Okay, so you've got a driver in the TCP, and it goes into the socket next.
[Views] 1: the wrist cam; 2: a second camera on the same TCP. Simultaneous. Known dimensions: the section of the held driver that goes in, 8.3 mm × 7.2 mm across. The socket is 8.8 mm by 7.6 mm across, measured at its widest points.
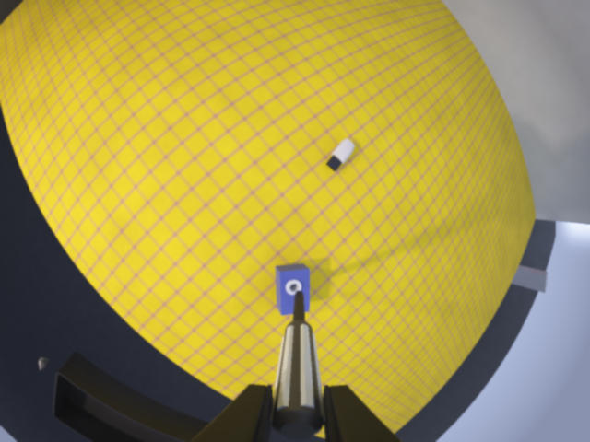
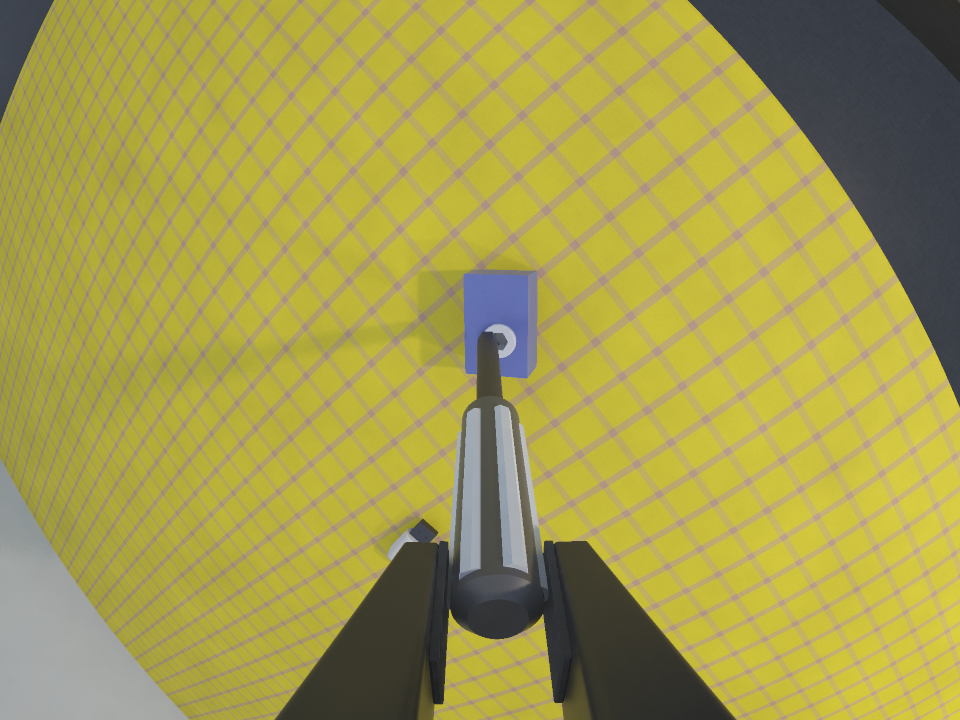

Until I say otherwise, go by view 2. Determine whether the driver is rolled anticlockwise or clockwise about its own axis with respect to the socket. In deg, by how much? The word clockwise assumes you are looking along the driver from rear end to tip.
2° clockwise
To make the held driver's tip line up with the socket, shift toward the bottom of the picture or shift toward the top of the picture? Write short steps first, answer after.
Tip at [487, 339], socket at [498, 341]
Gap along the axis ≈ 9.5 mm
Pushed straight in, it lands at [493, 334]
Its miss has a component of 6.7 px toward the top of the picture
Scale that way ≈ 2.26 px/mm
Offset = 6.7 / 2.26 = 3.0 mm
Answer: down
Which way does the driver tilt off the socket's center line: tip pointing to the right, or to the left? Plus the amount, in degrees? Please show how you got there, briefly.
Tip at [487, 339]
50 mm back along its center line: [489, 387]
If it were straight, that would be at [443, 372]
The difference has a component of 43.6 px to the right
At about 2.88 px/mm, that's 43.6 / 2.88 = 15.1 mm
Its rear end leans asin(15.1 / 50) = 18° that way, so its tip points to the left
Answer: 18° left
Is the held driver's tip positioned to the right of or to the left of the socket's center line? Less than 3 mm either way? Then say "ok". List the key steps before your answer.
Tip at [487, 339], socket at [498, 341]
Gap along the axis ≈ 9.5 mm
Pushed straight in, it lands at [493, 334]
Its miss has a component of 4.6 px to the left
Scale that way ≈ 2.23 px/mm
Offset = 4.6 / 2.23 = 2.1 mm
Answer: ok
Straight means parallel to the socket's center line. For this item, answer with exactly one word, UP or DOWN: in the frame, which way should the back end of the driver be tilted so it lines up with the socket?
UP
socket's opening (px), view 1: [294, 287]
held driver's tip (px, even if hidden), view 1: [299, 294]
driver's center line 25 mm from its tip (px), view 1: [299, 303]
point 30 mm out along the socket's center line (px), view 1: [304, 300]
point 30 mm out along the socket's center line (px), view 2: [476, 359]
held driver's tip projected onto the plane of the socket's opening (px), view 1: [296, 290]
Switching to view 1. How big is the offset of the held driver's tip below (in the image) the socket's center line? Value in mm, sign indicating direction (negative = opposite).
3.0
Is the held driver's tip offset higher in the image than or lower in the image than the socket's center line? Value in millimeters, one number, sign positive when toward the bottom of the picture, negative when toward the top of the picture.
3.0
